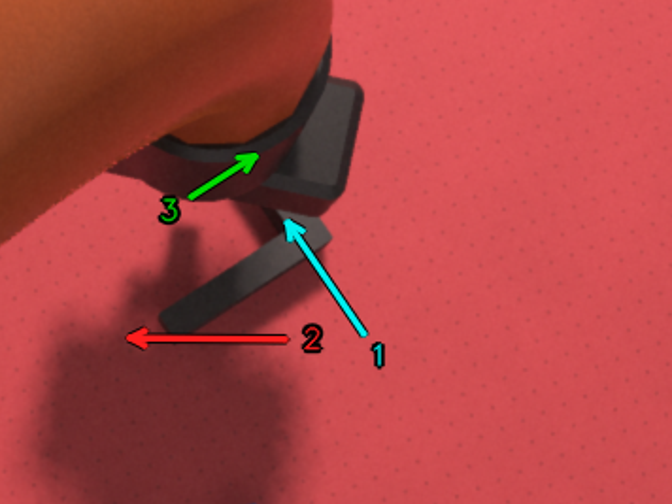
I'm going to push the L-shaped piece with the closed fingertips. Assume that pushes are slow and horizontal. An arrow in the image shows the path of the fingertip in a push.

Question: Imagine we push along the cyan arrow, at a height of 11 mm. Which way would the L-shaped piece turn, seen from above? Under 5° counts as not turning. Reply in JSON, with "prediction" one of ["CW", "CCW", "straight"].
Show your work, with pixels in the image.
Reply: The push goes from [363, 334] to [288, 222].
In the image, it goes mostly up.
The center of mass is at [253, 245].
The push's line passes right of the center of mass.
Pushing up, right of the center of mass, turns it counterclockwise.
Answer: {"prediction": "CCW"}
